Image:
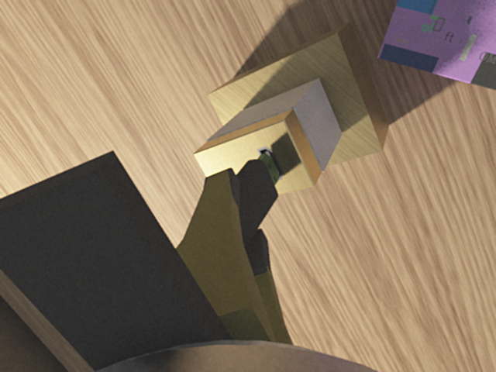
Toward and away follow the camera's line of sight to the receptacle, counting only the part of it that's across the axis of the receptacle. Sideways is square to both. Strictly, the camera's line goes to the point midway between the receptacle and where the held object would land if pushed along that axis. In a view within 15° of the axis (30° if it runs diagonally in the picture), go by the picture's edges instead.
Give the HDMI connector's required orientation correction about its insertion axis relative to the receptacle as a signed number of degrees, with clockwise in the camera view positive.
-6°
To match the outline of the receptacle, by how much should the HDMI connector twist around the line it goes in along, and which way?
Anticlockwise, 6°.
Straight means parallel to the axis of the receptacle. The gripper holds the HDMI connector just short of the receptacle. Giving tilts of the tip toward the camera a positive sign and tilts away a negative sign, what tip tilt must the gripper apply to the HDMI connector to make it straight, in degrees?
-7°
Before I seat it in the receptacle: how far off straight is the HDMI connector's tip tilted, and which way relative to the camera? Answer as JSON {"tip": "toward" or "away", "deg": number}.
{"tip": "toward", "deg": 7}
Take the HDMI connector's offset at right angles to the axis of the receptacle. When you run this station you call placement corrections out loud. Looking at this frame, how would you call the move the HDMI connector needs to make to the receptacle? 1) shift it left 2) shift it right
1
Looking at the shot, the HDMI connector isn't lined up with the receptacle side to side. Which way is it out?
Right
